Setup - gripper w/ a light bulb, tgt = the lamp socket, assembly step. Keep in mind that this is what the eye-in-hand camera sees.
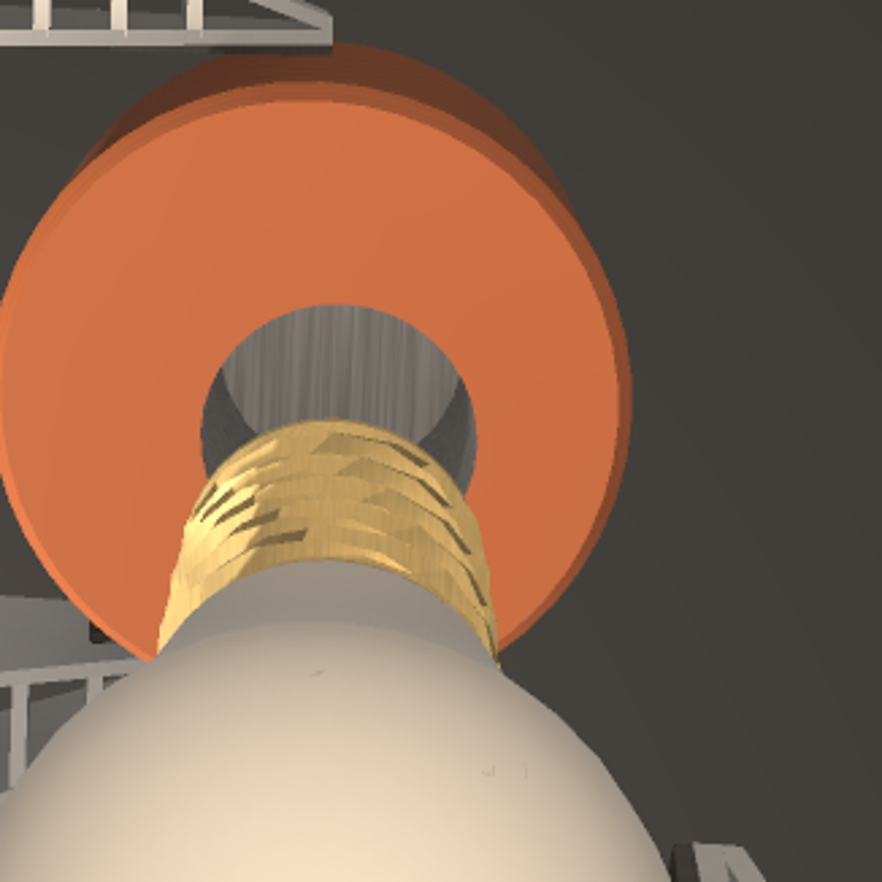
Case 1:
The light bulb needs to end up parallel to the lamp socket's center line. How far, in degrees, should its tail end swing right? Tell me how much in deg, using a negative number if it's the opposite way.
0
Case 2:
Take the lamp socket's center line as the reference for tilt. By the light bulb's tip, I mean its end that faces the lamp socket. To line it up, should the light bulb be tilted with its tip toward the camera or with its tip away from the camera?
Tilt it 2° with its tip away from the camera.
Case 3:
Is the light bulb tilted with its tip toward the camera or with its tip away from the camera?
It's tilted 2° with its tip toward the camera.
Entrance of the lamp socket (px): (338, 439)
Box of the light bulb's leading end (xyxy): [194, 423, 470, 686]
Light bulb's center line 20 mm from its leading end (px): (327, 688)
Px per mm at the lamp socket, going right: 10.1
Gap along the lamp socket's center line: 25.2 mm
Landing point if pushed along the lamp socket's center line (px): (335, 441)
